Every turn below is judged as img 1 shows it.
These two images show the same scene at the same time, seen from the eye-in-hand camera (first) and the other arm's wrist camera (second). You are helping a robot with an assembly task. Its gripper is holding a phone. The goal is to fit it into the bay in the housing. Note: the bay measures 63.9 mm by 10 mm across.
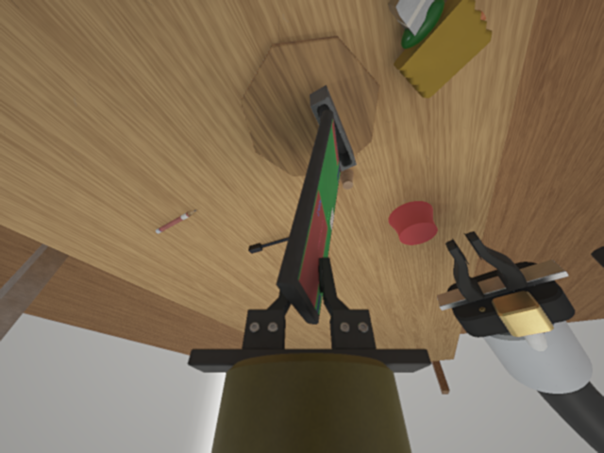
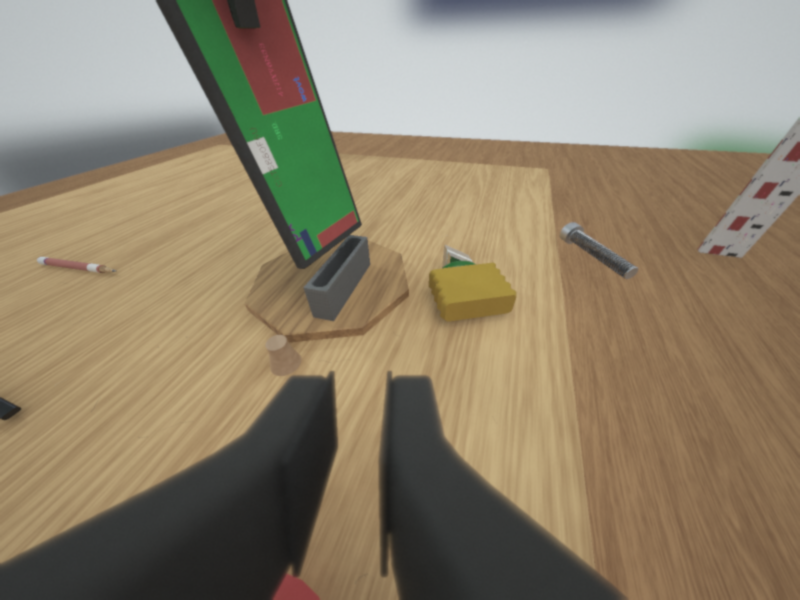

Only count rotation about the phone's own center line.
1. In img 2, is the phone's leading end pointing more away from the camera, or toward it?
Away

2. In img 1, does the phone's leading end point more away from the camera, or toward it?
Away

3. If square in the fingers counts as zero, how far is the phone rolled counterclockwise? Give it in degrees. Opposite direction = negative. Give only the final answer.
13

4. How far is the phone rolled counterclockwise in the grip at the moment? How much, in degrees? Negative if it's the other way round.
13
